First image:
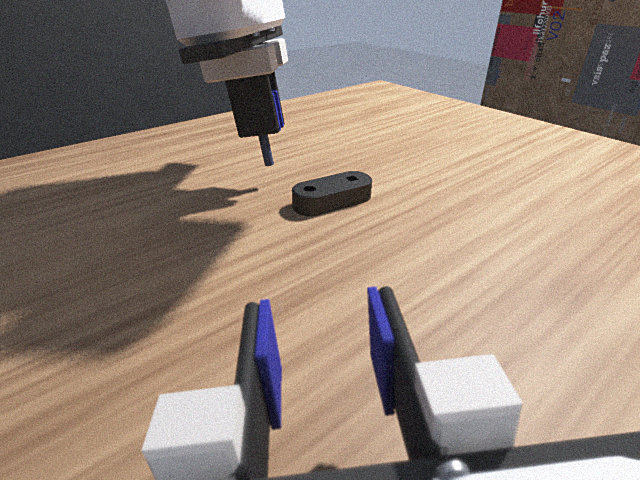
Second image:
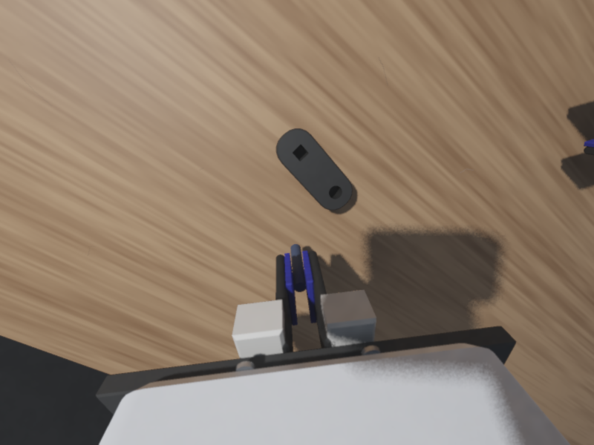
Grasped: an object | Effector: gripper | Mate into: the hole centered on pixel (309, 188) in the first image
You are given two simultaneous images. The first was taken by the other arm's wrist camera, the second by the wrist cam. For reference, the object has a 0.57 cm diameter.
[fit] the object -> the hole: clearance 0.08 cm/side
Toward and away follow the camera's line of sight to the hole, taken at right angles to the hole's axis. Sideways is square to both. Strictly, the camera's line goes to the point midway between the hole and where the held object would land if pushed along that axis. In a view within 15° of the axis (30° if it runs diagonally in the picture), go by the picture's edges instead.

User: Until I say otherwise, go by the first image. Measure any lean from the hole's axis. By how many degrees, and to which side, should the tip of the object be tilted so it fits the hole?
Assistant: 9° to the left

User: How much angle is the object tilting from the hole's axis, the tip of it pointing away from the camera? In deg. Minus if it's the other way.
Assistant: -5

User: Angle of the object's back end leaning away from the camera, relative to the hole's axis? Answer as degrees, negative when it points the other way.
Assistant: +5

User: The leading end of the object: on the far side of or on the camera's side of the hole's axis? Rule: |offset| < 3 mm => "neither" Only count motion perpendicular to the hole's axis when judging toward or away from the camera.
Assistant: far side

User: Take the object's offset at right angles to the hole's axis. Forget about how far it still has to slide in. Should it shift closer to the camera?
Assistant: Yes
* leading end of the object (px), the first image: (269, 164)
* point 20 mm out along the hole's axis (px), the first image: (309, 154)
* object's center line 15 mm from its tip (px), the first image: (264, 140)
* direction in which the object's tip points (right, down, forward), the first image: [0.15, 0.87, 0.47]
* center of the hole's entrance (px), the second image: (335, 192)
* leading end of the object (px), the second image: (295, 248)
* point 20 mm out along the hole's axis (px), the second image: (347, 200)
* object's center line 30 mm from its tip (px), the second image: (300, 286)
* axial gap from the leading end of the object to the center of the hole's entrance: 1.7 mm
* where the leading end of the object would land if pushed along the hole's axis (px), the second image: (295, 246)
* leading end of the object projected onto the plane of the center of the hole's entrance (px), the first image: (269, 167)

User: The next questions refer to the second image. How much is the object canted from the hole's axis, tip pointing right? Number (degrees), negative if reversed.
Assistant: +7

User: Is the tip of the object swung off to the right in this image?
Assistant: Yes.
